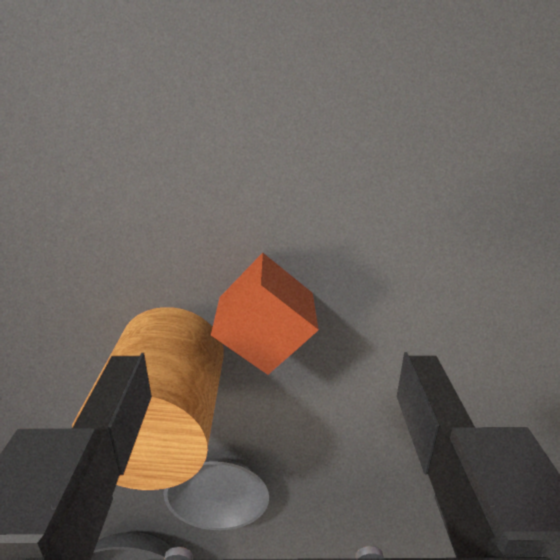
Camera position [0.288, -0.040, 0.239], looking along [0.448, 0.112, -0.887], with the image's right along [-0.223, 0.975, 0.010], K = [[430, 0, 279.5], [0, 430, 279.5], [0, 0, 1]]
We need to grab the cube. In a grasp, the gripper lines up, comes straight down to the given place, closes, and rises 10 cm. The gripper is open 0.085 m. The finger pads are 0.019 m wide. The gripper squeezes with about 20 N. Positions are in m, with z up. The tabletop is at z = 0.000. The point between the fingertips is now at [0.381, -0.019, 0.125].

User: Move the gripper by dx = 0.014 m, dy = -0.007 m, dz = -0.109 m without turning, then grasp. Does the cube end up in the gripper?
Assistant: No.

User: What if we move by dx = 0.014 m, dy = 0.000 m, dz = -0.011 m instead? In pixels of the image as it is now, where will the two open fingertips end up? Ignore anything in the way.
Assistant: [153, 383] and [379, 382]

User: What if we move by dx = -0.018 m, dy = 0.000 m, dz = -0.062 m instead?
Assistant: [188, 252] and [378, 252]

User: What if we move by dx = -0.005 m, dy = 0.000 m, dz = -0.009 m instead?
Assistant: [156, 347] and [398, 347]

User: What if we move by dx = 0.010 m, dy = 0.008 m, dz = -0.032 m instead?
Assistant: [185, 345] and [389, 345]
